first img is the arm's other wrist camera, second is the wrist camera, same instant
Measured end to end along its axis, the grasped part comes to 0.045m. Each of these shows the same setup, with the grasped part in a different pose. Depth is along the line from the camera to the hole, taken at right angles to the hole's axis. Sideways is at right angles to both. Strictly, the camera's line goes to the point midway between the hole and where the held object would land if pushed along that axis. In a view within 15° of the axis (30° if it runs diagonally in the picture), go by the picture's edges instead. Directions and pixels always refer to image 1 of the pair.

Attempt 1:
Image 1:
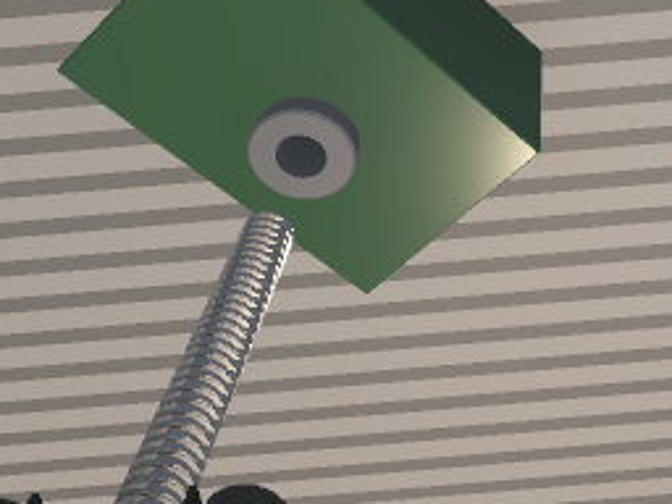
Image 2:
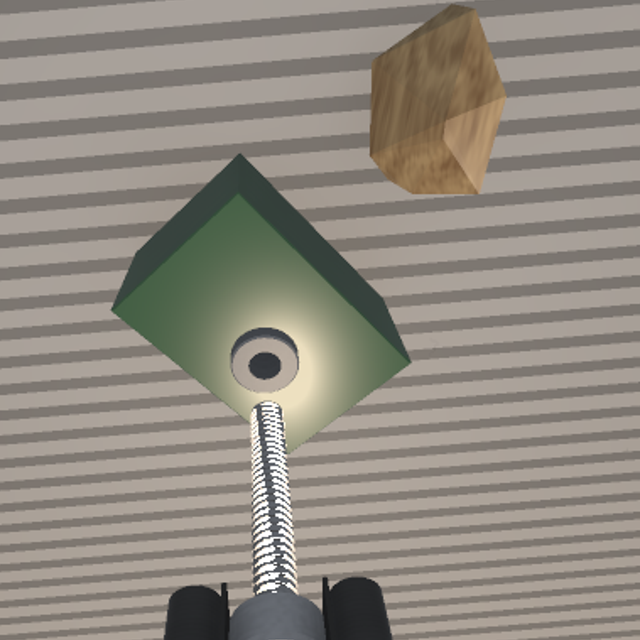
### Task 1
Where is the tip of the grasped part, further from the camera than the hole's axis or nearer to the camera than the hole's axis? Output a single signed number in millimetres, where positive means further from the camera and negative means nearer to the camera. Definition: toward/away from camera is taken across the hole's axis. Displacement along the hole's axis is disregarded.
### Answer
0.0

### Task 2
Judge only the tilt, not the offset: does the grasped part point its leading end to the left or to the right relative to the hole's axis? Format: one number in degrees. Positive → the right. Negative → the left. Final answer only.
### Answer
0
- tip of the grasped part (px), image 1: (269, 230)

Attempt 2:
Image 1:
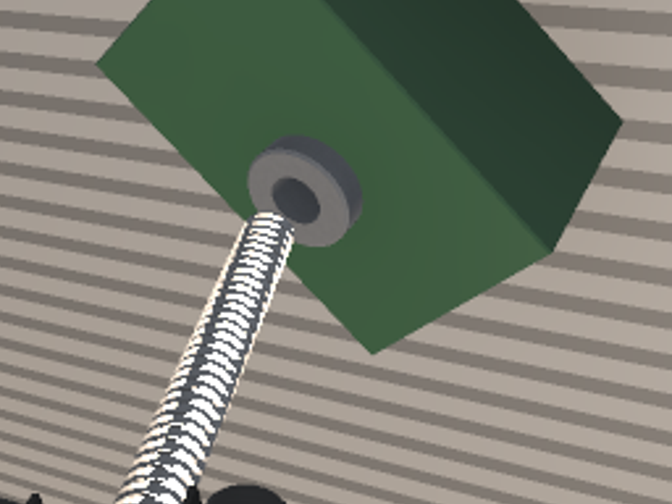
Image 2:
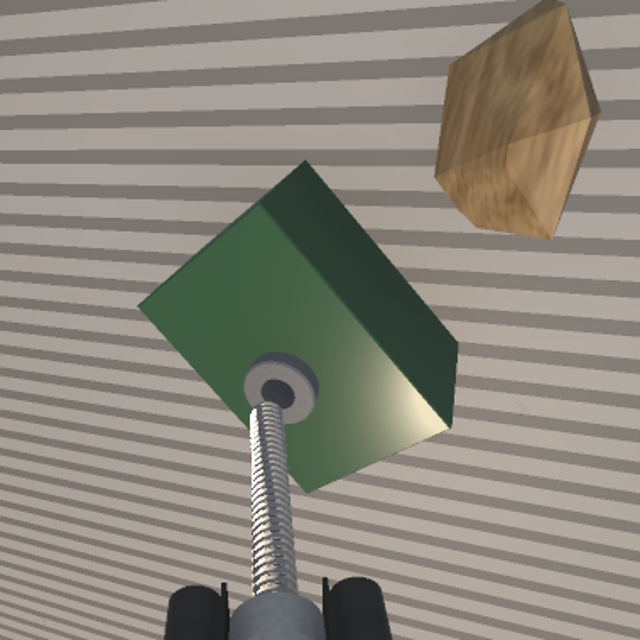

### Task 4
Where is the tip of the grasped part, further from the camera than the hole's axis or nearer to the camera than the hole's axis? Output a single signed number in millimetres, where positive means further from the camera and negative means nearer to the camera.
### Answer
1.2

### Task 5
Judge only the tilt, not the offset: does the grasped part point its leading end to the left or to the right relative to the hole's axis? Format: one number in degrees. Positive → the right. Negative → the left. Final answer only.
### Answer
-15
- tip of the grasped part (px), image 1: (269, 230)
